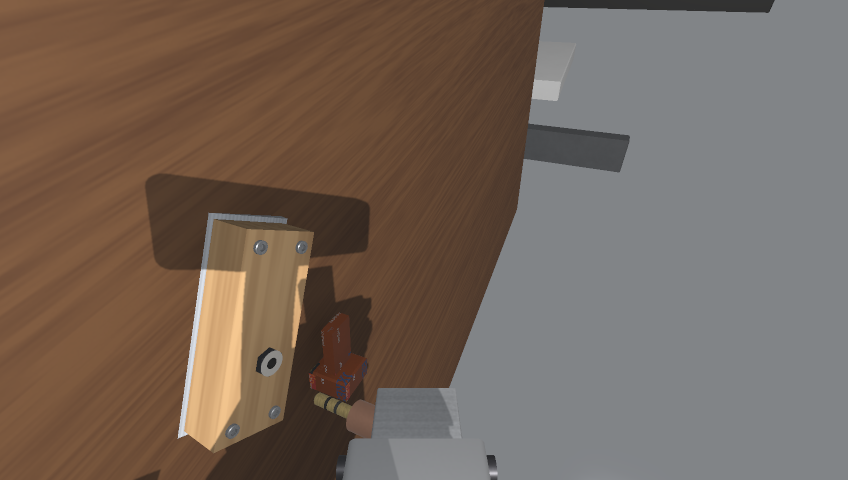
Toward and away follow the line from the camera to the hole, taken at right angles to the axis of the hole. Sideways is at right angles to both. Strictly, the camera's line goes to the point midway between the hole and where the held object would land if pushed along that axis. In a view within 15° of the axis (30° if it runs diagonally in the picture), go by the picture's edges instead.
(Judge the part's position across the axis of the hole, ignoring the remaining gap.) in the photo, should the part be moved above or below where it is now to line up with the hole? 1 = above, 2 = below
1
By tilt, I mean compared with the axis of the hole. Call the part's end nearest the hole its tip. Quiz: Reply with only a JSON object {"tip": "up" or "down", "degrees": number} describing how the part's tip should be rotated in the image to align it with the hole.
{"tip": "up", "degrees": 3}
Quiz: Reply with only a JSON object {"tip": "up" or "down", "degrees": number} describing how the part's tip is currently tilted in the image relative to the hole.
{"tip": "down", "degrees": 3}
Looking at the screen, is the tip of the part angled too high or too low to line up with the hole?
Too low
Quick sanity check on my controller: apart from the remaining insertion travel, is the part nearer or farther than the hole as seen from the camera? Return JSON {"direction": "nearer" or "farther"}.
{"direction": "nearer"}
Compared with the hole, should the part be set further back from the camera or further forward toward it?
Further back
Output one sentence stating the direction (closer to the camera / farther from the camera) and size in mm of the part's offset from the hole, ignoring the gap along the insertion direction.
The part is 8 mm closer to the camera.
